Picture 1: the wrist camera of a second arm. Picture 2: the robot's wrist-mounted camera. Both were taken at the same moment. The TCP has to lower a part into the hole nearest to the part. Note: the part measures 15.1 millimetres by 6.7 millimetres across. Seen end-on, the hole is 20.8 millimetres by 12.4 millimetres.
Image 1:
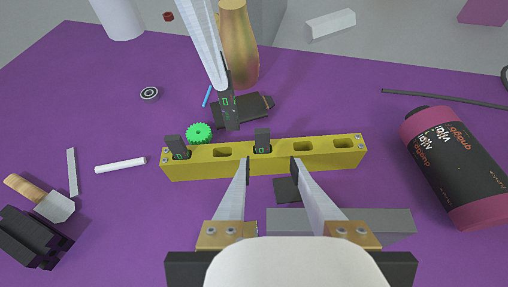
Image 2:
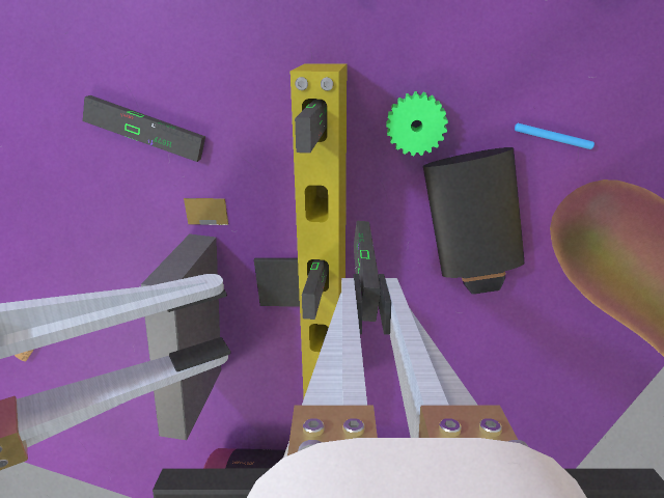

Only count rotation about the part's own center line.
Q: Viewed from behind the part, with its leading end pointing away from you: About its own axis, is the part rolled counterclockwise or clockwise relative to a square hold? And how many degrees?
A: clockwise, 6°
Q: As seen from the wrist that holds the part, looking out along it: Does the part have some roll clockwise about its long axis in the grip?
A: yes
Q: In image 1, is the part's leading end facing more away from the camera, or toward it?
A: away
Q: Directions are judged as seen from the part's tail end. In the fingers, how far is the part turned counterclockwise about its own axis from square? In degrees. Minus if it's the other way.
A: -6
